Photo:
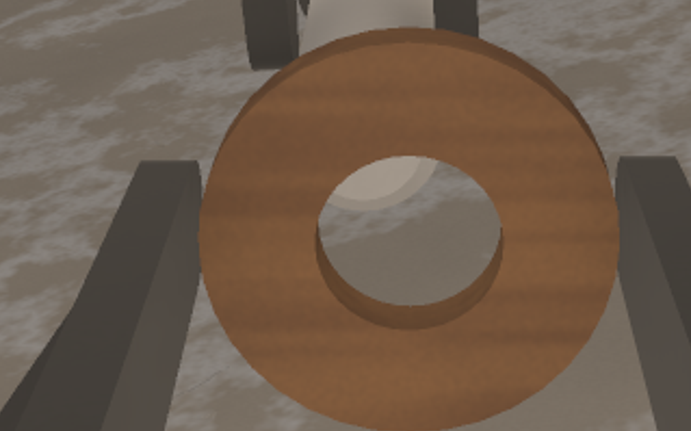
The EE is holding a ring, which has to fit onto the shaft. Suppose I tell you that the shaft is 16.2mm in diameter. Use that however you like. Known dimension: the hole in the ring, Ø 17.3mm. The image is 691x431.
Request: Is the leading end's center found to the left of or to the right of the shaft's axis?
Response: right
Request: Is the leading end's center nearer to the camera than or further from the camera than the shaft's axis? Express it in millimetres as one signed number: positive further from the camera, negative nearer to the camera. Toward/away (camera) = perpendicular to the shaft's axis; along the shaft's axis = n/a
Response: 2.7
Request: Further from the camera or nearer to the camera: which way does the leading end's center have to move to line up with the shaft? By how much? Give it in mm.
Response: nearer, 2.7 mm
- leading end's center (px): (409, 222)
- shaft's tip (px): (362, 144)
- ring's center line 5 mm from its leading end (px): (409, 243)
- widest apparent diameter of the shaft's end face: 120 px
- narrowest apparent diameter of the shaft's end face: 112 px
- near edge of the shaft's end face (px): (364, 87)
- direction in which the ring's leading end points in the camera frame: [-0.01, -0.29, 0.96]
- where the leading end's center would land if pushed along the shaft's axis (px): (410, 170)
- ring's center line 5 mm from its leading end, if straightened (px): (409, 243)
